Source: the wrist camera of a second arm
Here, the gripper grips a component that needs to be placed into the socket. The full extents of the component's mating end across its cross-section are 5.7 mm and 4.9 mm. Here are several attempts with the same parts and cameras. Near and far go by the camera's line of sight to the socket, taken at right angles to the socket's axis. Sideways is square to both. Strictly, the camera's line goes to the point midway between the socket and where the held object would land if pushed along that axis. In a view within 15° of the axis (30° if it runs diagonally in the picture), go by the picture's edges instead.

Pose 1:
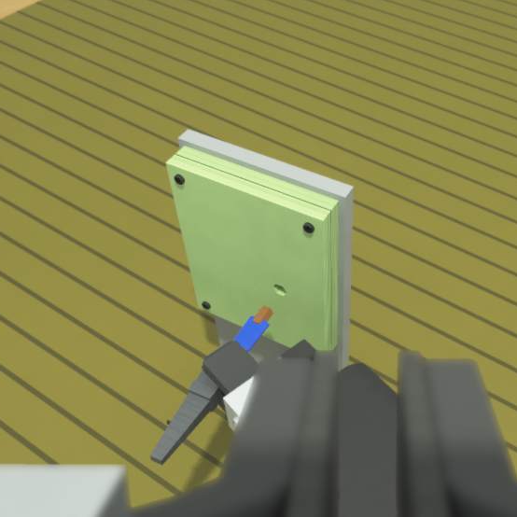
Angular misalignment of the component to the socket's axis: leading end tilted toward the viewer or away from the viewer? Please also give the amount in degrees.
5 degrees away

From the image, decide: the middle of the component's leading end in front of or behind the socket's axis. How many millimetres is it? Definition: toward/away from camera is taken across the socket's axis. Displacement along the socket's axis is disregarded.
0.6 mm behind
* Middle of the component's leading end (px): [267, 310]
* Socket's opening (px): [279, 289]
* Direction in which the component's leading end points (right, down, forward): [0.40, -0.60, 0.69]

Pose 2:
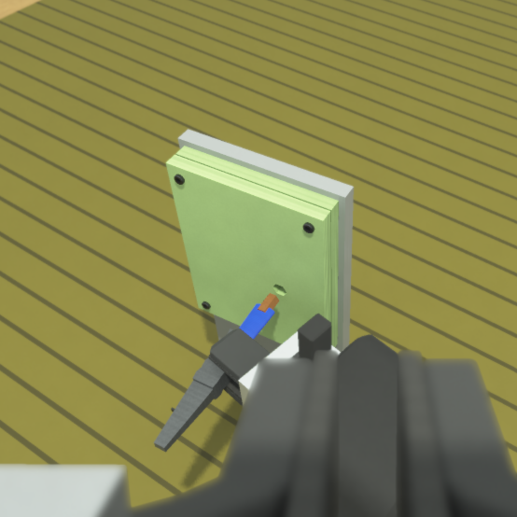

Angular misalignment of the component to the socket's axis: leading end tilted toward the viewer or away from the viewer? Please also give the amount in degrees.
0 degrees

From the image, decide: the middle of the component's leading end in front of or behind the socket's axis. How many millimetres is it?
0.0 mm
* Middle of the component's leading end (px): [273, 298]
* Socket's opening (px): [279, 289]
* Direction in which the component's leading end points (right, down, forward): [0.44, -0.64, 0.62]

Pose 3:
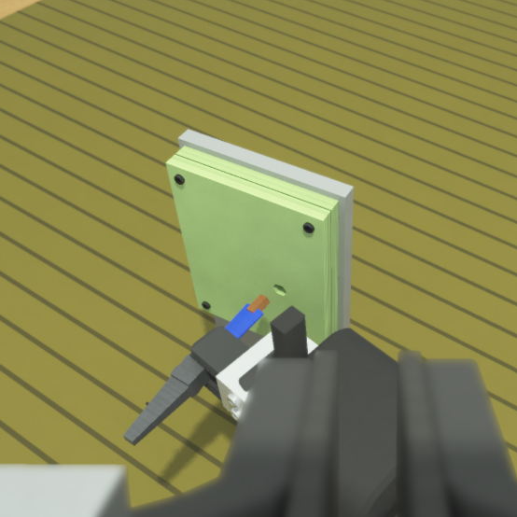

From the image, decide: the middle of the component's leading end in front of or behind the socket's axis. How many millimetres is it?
1.9 mm in front
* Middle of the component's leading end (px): [264, 299]
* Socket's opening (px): [279, 289]
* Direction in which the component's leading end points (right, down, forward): [0.54, -0.60, 0.59]

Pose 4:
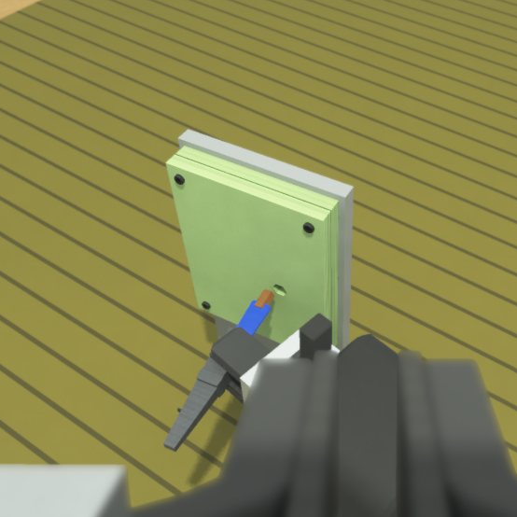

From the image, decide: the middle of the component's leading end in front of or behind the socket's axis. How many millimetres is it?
3.7 mm behind
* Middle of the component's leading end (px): [268, 293]
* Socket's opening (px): [279, 289]
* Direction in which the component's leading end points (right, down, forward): [0.38, -0.68, 0.63]
